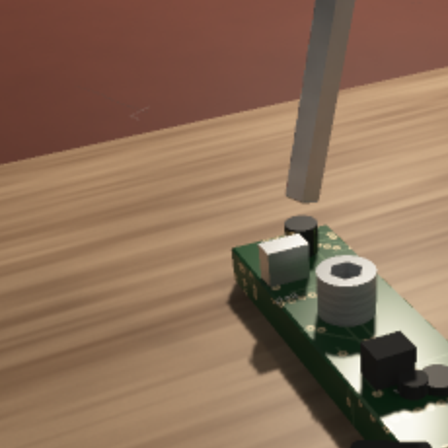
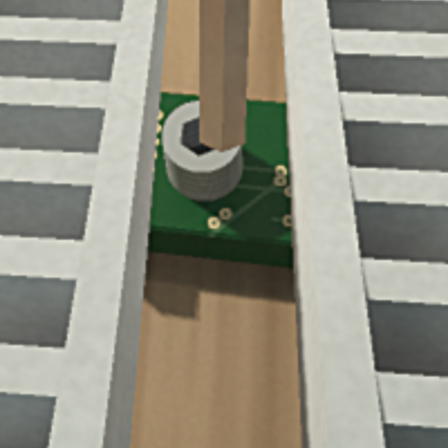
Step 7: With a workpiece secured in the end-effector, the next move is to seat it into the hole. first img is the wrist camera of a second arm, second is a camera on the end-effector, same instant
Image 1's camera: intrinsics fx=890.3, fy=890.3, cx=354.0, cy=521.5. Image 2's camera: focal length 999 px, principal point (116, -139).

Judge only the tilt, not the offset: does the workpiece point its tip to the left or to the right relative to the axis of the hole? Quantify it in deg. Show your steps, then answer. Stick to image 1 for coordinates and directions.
Tip at (301, 196)
30 mm back along its center line: (332, 17)
If it were straight, that would be at (292, 16)
The difference has a component of 39.8 px to the right
At about 6.18 px/mm, that's 39.8 / 6.18 = 6.4 mm
Its tail end leans asin(6.4 / 30) = 12° that way, so its tip points to the left
=> Left, 12°
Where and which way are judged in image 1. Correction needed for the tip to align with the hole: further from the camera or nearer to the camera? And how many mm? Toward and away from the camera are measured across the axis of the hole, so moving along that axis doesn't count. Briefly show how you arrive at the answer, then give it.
Image 1: tip at (301, 196), hole at (346, 270)
Image 2: tip at (222, 134), hole at (201, 135)
Let g be the gap along the axis, d the offset away from image 1's camera, and s the offset to the right in image 1
s ≈ -8.2 mm
In image 1 it looks 13.2 mm out along the axis: 0.87 g + 0.49 d + 0.01 s = 13.2
In image 2 it looks 2.8 mm across the axis (right is positive): -0.81 d + 0.59 s = 2.8
Solving: g = 20.6 mm, d = -9.4 mm
=> Further, 9.4 mm
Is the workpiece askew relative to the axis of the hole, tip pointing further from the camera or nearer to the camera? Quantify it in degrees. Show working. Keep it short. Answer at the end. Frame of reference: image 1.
If it were straight, the workpiece would be seen about 65° from end-on
It's seen about 69° from end-on
Its tail end leans 69 - 65 = 4° further from the camera, so its tip points nearer to the camera
=> Nearer, 4°
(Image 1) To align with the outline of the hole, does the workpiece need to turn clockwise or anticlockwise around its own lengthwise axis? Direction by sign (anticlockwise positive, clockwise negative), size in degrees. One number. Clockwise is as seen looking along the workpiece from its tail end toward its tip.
-5
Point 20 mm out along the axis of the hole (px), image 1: (344, 176)
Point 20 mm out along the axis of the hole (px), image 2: (193, 63)
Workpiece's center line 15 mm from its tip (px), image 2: (223, 53)
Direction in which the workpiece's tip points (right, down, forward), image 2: [0.04, 0.85, 0.53]
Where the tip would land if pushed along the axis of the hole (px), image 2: (227, 205)
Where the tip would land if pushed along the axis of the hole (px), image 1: (307, 295)
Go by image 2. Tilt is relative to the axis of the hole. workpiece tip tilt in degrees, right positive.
-4
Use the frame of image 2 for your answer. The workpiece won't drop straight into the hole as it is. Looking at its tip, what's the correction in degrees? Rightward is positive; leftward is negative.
+4°
